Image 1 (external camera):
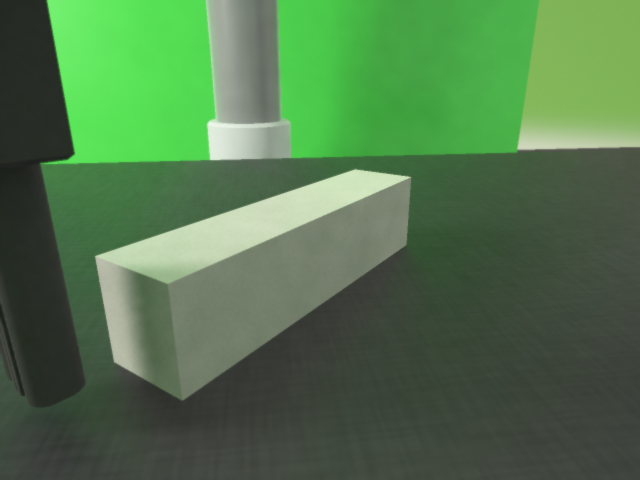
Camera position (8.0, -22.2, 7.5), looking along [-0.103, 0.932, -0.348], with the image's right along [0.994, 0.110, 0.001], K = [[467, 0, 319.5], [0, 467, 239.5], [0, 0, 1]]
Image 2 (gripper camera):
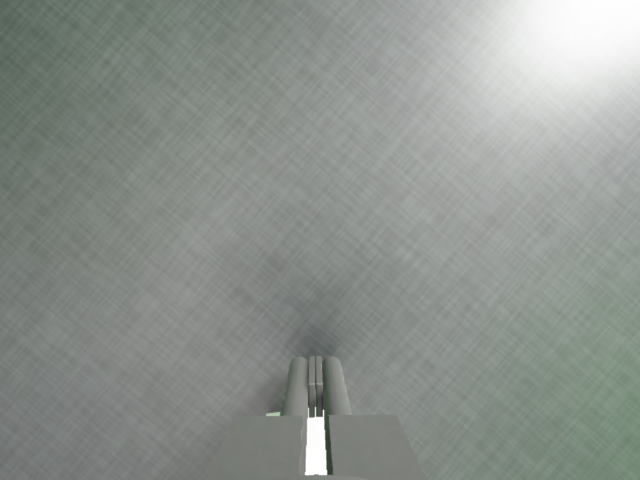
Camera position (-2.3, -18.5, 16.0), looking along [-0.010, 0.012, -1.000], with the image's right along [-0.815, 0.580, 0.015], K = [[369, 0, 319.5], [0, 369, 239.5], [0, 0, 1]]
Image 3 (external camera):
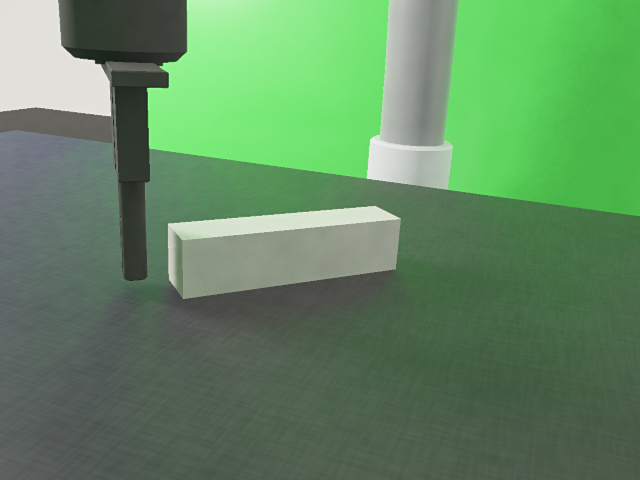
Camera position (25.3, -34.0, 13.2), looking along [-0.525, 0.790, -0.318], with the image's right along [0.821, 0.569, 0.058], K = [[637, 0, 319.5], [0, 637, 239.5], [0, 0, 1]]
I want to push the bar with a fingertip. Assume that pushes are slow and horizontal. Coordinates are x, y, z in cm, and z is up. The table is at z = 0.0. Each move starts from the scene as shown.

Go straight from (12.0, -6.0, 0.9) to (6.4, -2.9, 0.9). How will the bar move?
It slides, and turns counterclockwise by about 30° (seen from above).

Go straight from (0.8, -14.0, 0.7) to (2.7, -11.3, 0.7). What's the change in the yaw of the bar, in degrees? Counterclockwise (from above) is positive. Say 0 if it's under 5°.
0

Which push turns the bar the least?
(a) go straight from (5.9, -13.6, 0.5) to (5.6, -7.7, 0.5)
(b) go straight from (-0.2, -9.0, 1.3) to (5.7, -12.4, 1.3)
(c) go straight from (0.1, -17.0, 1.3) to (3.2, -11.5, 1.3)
(c)

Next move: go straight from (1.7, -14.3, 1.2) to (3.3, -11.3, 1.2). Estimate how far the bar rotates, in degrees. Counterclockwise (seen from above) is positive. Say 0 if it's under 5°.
0

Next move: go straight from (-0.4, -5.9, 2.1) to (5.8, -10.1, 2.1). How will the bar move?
It slides, and turns counterclockwise by about 35° (seen from above).

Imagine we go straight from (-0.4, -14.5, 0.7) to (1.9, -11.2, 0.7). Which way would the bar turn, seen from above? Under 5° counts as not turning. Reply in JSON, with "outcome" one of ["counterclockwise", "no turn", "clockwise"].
{"outcome": "no turn"}

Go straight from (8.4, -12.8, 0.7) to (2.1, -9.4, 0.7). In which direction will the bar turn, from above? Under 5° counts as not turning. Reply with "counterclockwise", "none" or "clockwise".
clockwise

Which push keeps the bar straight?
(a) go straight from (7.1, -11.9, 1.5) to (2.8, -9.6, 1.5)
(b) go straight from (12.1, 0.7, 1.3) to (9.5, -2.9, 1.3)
(b)

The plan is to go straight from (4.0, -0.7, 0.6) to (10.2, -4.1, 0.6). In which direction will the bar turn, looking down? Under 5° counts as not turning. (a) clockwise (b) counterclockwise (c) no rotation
a
